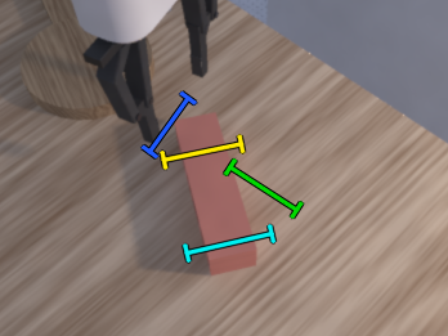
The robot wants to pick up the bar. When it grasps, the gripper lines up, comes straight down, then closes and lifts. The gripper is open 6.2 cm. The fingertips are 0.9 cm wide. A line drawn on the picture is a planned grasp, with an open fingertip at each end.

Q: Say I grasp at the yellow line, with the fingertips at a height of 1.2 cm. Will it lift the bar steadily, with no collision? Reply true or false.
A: true
